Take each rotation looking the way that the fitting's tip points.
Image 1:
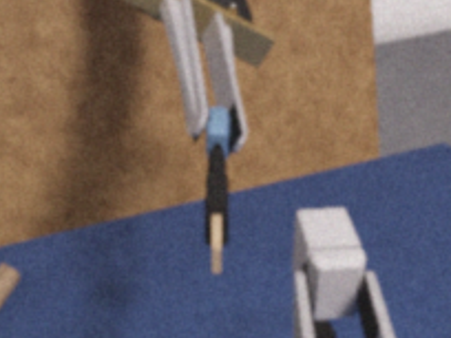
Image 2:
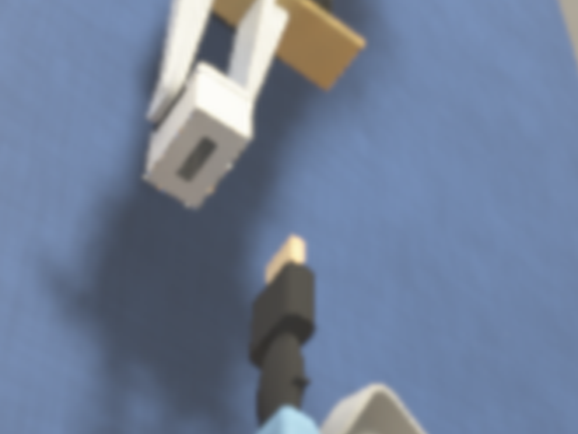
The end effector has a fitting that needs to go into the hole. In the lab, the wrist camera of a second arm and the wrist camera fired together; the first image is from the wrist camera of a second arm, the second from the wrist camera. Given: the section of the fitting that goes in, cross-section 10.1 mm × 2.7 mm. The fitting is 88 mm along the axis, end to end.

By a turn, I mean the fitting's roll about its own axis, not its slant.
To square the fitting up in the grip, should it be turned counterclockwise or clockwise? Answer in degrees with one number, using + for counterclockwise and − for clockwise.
29

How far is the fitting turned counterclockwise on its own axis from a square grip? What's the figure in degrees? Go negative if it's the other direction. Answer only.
-29
